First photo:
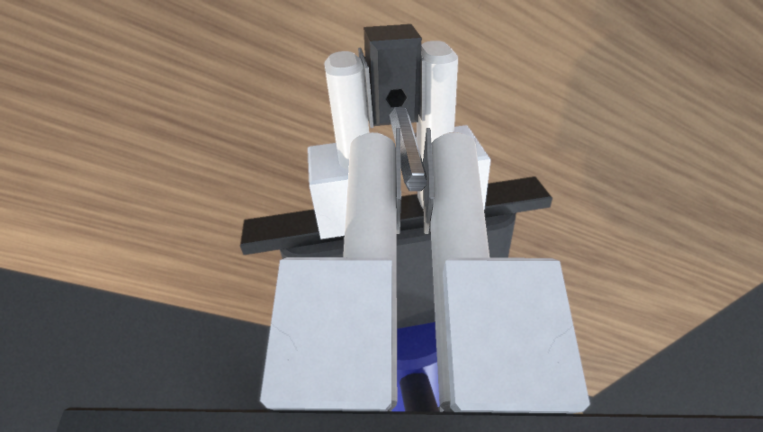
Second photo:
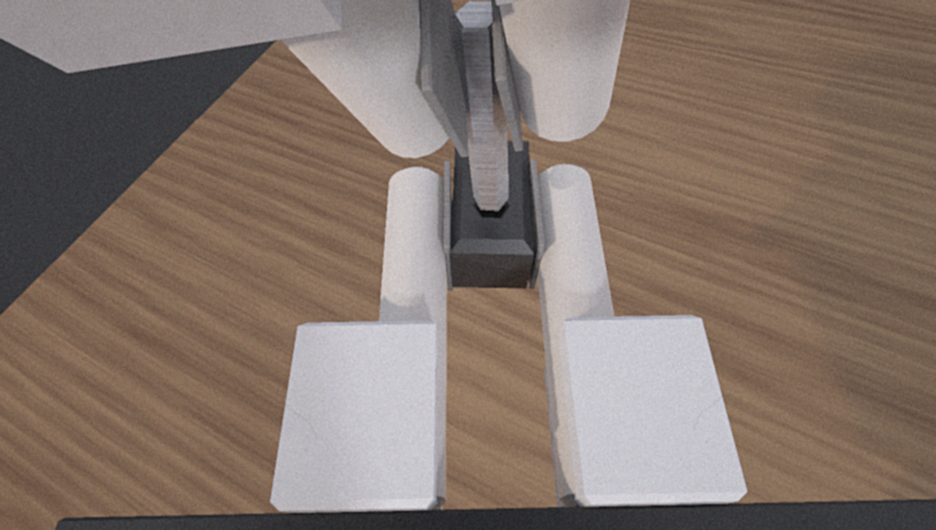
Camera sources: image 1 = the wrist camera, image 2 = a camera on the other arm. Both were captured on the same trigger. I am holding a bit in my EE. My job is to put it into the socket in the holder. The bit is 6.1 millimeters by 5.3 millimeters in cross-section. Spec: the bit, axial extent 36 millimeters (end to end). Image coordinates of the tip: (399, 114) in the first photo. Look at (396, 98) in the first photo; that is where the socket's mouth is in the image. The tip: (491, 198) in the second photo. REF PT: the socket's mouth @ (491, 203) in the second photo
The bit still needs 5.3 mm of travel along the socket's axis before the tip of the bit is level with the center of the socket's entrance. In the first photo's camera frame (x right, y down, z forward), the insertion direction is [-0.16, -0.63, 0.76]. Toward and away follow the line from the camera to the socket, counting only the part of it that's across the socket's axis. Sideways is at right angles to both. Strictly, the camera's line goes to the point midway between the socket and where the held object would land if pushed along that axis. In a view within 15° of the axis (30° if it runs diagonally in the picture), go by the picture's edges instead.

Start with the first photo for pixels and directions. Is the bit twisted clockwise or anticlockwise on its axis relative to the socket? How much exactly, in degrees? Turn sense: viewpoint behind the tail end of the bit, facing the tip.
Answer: 6 degrees clockwise

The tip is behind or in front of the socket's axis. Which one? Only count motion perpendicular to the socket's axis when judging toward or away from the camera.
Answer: behind

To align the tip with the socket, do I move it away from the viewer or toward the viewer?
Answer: toward
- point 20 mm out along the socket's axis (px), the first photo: (410, 129)
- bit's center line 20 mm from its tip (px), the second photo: (485, 114)
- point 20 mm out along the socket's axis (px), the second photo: (495, 126)
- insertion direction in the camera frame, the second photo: [0.01, 0.49, 0.87]
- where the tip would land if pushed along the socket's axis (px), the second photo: (490, 215)
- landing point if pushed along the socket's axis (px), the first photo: (395, 107)
